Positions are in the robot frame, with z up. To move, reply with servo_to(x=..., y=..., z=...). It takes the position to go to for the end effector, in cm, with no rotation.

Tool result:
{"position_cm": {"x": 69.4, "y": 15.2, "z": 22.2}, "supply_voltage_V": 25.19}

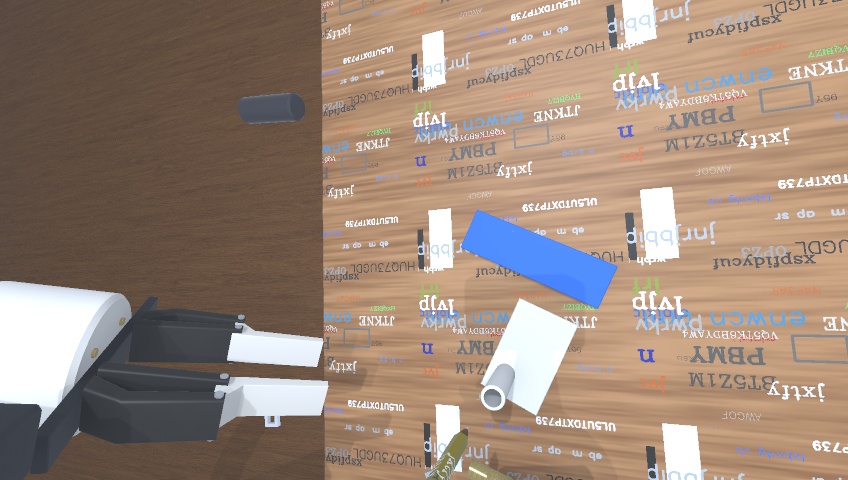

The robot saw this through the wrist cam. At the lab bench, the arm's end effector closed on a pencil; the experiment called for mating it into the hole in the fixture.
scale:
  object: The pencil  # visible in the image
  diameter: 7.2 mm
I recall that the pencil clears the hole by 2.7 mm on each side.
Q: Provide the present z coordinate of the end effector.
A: 22.2
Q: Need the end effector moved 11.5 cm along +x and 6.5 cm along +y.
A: servo_to(x=80.9, y=21.7, z=22.2)
